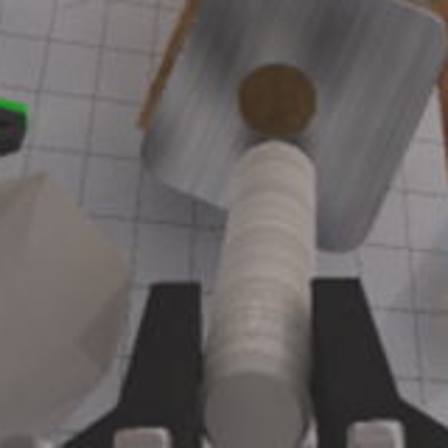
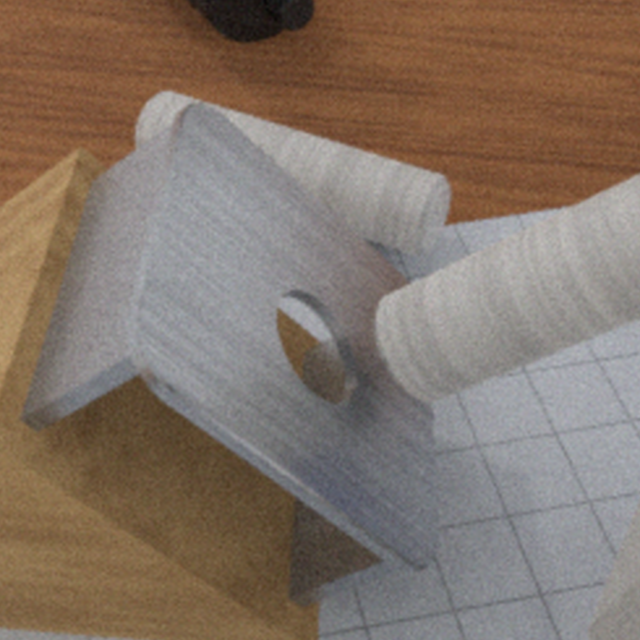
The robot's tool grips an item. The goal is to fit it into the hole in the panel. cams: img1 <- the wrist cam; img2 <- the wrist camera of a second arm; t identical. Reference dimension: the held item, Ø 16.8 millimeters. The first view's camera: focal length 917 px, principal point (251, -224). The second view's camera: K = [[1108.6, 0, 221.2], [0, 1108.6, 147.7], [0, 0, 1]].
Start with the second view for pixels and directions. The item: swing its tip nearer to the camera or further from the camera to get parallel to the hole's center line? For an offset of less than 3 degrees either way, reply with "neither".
neither
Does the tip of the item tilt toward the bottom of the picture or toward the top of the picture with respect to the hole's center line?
Up
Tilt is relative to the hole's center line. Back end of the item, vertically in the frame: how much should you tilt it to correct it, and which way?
2°, up
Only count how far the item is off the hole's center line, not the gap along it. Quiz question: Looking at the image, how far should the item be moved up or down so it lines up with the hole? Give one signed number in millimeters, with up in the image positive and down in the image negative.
+6.3 mm
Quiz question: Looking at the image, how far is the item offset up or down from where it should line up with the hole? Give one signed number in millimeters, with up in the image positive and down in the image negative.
-6.3 mm
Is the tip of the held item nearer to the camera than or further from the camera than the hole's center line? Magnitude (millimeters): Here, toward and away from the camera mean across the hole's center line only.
Further, 12.6 mm
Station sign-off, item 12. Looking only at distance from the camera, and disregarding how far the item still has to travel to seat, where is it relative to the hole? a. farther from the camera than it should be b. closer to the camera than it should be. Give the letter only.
a
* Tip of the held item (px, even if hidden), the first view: (276, 176)
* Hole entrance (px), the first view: (277, 101)
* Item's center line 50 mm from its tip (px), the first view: (260, 335)
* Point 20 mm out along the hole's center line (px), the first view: (276, 144)
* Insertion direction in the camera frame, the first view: [0.03, -0.07, 1.00]
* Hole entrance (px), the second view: (317, 345)
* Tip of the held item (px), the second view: (403, 351)
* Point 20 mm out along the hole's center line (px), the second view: (431, 284)
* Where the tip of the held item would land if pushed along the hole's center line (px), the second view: (376, 365)
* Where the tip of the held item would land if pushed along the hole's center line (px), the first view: (276, 164)
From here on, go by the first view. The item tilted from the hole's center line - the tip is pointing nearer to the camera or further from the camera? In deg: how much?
0 degrees
